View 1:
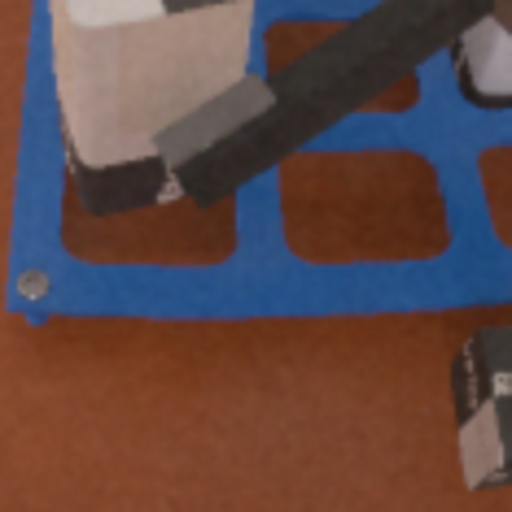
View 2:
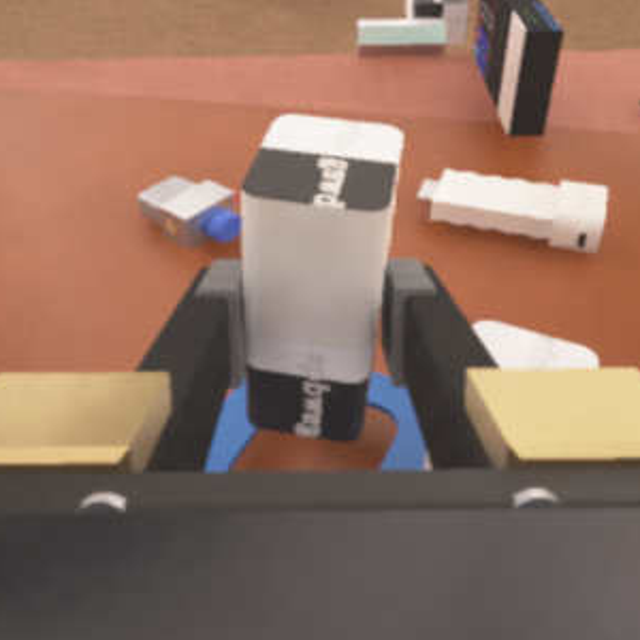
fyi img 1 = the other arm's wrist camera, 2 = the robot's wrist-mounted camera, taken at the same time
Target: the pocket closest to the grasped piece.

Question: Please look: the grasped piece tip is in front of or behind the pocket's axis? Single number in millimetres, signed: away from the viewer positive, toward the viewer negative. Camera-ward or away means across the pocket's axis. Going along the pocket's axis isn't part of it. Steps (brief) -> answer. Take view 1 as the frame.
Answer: View 1: leading end at (145, 157), pocket at (149, 203)
View 2: leading end at (314, 382), pocket at (315, 448)
Let g be the gap along the axis, d the offset away from view 1's camera, and s the offset to the right in view 1
s ≈ -1.7 mm
In view 1 it looks 9.5 mm out along the axis: 0.51 g + 0.86 d + 0.01 s = 9.5
In view 2 it looks 14.2 mm out along the axis: 0.63 g - 0.41 d - 0.66 s = 14.2
Solving: g = 20.2 mm, d = -0.9 mm
So: -0.9
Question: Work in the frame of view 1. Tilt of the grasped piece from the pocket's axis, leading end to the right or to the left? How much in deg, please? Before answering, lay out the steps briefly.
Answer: Leading end at (145, 157)
30 mm back along its center line: (146, 62)
If it were straight, that would be at (151, 68)
The difference has a component of 5.4 px to the left
At about 5.49 px/mm, that's 5.4 / 5.49 = 1.0 mm
Its top leans asin(1.0 / 30) = 2° that way, so its leading end points to the right
So: right, 2°
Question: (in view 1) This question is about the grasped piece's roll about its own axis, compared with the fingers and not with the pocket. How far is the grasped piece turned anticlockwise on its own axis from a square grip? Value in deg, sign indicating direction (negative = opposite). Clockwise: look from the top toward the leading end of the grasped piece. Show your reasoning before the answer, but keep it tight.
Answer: Across its leading end, its midline runs from (70, 173) to (217, 140)
Square in the fingers, that would run from (75, 183) to (211, 130)
So it's rolled about 10° clockwise
So: -10
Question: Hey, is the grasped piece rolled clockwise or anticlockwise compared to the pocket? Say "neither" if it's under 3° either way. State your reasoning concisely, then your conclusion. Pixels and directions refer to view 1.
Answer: Across its leading end, its midline runs from (70, 173) to (217, 140)
Matched to the pocket, that would run from (68, 155) to (221, 157)
So it's rolled about 16° anticlockwise
So: anticlockwise
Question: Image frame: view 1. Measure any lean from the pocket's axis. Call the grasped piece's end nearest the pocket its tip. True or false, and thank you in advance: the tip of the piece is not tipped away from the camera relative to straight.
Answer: True
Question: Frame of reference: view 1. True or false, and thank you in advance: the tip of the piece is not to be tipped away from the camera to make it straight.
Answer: False
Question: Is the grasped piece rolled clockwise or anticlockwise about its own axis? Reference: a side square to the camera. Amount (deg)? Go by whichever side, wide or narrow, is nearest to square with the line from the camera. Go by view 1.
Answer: anticlockwise, 18°
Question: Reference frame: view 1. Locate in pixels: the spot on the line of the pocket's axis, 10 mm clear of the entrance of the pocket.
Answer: (151, 180)
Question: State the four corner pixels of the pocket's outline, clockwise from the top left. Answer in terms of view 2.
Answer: (293, 375), (407, 414), (342, 540), (213, 486)
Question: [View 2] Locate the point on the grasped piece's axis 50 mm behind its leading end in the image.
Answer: (326, 183)
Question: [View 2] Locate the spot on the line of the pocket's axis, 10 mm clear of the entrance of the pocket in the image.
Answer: (314, 420)
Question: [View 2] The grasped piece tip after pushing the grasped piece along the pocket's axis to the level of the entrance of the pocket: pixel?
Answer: (315, 442)
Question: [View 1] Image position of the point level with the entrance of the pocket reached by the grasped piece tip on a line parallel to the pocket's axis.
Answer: (141, 205)
